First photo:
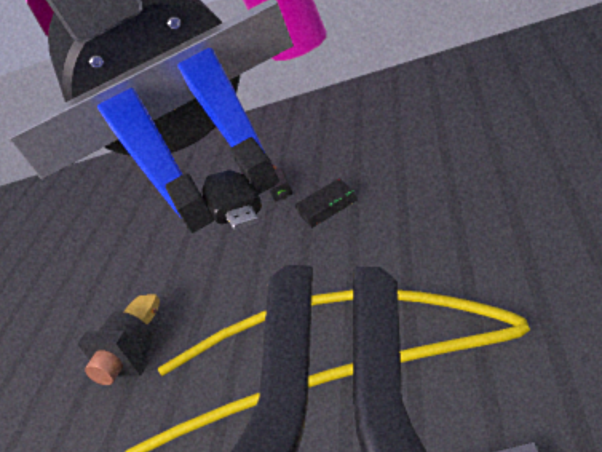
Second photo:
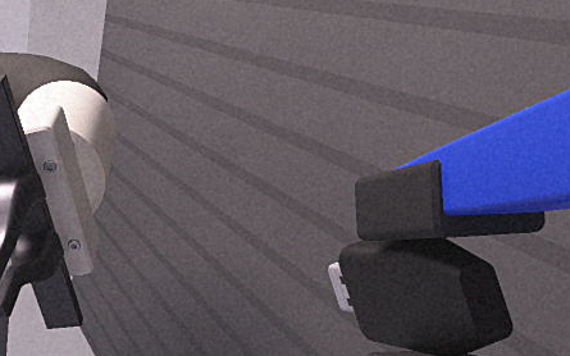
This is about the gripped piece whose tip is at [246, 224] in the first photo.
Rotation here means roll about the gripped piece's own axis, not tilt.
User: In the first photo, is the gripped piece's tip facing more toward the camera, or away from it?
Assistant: Toward
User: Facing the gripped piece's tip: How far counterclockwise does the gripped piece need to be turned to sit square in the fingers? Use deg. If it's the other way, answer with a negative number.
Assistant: 16
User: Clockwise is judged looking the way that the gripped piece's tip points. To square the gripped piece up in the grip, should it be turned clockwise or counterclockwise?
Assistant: Clockwise
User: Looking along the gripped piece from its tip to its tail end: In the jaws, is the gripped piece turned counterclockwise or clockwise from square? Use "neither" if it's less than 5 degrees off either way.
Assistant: Clockwise
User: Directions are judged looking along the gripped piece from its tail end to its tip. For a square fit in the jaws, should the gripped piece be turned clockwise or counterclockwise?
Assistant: Clockwise
